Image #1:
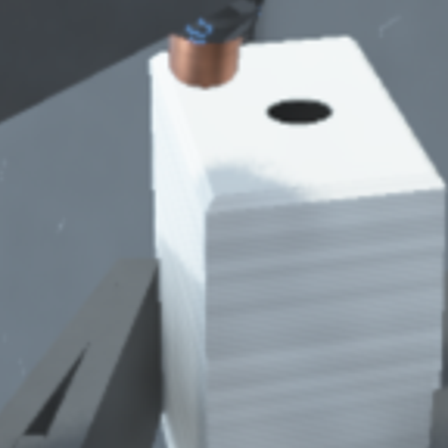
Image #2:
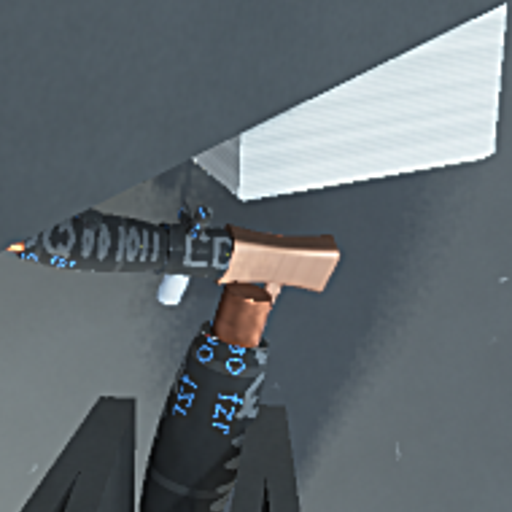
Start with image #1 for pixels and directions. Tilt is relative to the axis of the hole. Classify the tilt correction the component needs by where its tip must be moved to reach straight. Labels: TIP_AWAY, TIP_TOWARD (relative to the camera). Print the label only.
TIP_TOWARD
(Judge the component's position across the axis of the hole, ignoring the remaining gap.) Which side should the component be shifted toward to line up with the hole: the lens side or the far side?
the far side
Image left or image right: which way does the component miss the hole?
Image left
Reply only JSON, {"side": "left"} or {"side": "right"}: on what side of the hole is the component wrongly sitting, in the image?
{"side": "left"}
